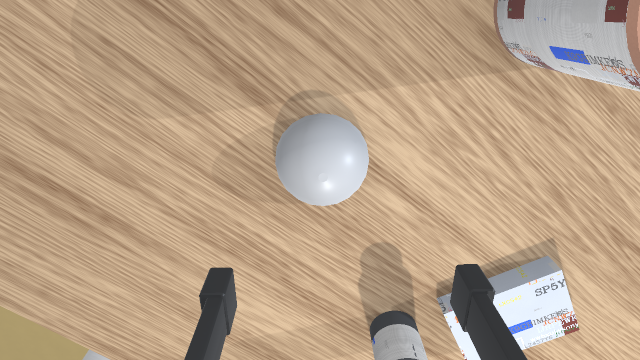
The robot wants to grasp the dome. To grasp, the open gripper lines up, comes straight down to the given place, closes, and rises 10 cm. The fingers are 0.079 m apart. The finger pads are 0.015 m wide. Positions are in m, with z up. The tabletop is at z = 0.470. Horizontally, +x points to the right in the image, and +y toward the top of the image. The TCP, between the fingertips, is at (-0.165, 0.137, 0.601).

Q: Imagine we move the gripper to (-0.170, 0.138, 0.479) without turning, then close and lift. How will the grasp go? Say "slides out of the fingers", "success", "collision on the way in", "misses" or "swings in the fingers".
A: success

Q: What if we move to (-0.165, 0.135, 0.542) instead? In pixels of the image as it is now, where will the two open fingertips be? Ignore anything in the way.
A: (257, 214) and (413, 212)

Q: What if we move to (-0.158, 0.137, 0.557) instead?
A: (268, 225) and (437, 223)

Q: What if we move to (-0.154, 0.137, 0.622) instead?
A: (258, 331) and (508, 327)

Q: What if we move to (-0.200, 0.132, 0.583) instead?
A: (159, 268) and (352, 266)

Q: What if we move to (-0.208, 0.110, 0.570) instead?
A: (160, 291) and (330, 289)

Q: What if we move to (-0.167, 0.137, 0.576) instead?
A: (240, 249) and (427, 246)

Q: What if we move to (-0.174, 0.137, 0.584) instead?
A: (222, 259) and (416, 256)
